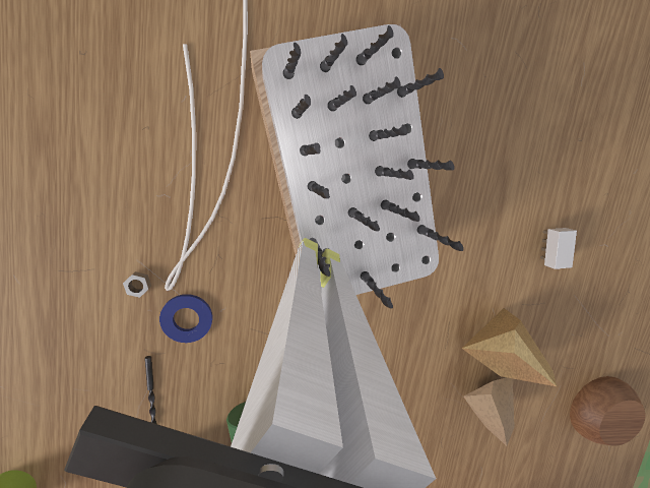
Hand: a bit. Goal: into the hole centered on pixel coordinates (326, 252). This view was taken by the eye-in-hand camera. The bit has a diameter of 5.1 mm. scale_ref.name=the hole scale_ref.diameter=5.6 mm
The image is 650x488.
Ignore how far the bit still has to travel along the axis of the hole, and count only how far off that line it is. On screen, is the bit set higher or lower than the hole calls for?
higher
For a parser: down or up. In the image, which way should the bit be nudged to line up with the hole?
down
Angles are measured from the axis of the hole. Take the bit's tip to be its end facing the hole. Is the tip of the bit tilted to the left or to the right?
The tip is tilted to the right.
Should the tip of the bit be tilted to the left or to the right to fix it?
The tip should be tilted to the left.
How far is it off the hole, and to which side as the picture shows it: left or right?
9.8 mm to the left
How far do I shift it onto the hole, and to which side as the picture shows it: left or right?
9.8 mm to the right
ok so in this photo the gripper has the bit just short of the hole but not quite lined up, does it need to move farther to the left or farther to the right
farther to the right
